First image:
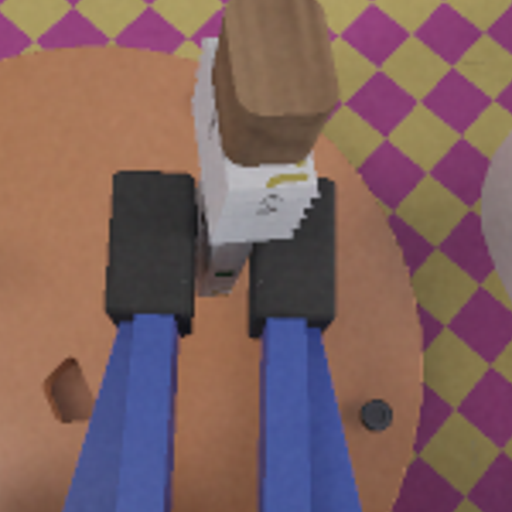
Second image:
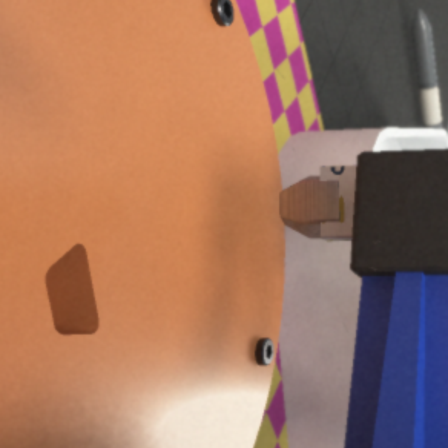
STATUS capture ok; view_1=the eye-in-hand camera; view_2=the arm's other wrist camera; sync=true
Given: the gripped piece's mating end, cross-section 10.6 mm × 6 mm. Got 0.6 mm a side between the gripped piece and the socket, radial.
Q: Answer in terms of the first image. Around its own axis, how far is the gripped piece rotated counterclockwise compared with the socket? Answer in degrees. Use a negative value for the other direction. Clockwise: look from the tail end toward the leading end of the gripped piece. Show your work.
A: Across its leading end, its midline runs from x=194, y=273 to x=215, y=271
Matched to the socket, that would run from x=195, y=276 to x=214, y=268
So it's rolled about 19° clockwise
Answer: -19

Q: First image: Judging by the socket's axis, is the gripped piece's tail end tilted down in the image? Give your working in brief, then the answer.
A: Leading end at x=204, y=272
50 mm back along its center line: x=256, y=123
If it were straight, that would be at x=197, y=144
The difference has a component of 23.6 px up in the image
At about 9.41 px/mm, that's 23.6 / 9.41 = 2.5 mm
Its tail end leans asin(2.5 / 50) = 3° that way, so its leading end points down in the image
Answer: No

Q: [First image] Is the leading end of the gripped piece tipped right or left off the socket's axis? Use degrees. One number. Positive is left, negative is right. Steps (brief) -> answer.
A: Leading end at x=204, y=272
50 mm back along its center line: x=256, y=123
If it were straight, that would be at x=197, y=144
The difference has a component of 58.9 px right
At about 10.19 px/mm, that's 58.9 / 10.19 = 5.8 mm
Its tail end leans asin(5.8 / 50) = 7° that way, so its leading end points left
Answer: 7

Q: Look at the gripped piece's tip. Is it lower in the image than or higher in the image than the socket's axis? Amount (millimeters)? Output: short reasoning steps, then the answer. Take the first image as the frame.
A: Leading end at x=204, y=272, socket at x=68, y=394
Gap along the axis ≈ 15.5 mm
Pushed straight in, it lands at x=205, y=293
Its miss has a component of 101.6 px up in the image
Scale that way ≈ 5.61 px/mm
Offset = 101.6 / 5.61 = 18.1 mm
Answer: 18.1 mm higher

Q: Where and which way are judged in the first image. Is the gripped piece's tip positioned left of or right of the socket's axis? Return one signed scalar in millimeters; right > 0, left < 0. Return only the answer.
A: 23.4

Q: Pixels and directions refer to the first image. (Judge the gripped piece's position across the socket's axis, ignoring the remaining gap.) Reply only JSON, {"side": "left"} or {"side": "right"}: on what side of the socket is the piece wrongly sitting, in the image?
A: {"side": "right"}
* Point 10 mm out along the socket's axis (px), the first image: x=56, y=388
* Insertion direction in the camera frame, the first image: [-0.06, 0.24, 0.97]
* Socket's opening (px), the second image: x=72, y=295
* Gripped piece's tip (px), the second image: x=282, y=205
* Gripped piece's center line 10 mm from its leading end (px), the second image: x=344, y=203
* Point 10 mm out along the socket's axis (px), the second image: x=147, y=294
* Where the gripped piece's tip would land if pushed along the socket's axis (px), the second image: x=192, y=208

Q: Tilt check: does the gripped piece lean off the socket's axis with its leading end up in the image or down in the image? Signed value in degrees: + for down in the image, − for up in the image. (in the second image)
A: 1

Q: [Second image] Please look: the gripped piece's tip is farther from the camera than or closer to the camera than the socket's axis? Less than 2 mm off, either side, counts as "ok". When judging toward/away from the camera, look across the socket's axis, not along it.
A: Farther

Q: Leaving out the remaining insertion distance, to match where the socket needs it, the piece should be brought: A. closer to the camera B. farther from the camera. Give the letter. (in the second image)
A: A
